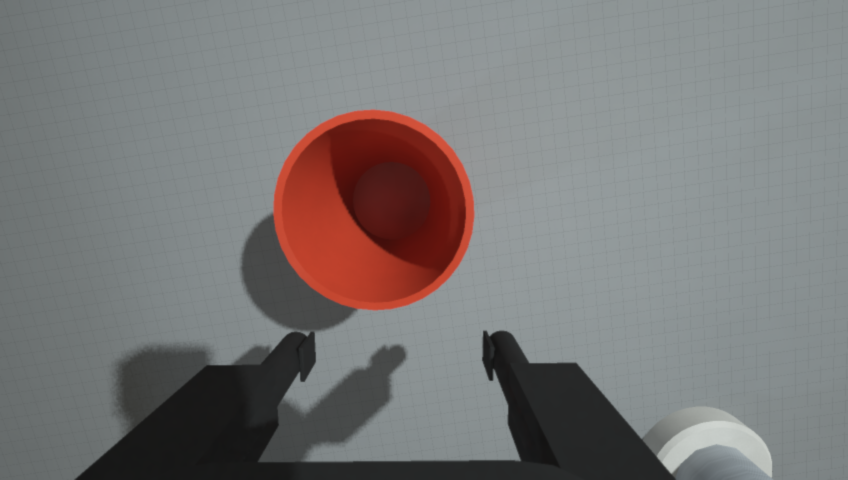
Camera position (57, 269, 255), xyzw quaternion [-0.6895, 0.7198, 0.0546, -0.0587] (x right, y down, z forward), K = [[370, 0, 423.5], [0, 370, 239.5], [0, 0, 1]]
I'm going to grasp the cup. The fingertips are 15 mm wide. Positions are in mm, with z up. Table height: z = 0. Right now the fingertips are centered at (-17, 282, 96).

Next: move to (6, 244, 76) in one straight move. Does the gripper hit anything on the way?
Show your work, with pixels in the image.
Path of the gripper's tip: (399, 345) to (474, 282)
Height above the table: 96 mm to 76 mm
After 25 mm, a finger hits the cup at (353, 307).
Answer: Yes

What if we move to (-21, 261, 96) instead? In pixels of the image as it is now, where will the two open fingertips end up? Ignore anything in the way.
(361, 352) and (526, 351)

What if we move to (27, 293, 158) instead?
(194, 296) and (475, 295)

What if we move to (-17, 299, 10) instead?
(325, 292) and (436, 291)

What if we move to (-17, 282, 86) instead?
(321, 337) and (479, 336)

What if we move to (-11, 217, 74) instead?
(452, 310) and (600, 309)

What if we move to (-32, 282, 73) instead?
(330, 353) and (475, 352)

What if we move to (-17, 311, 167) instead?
(132, 468) and (416, 465)
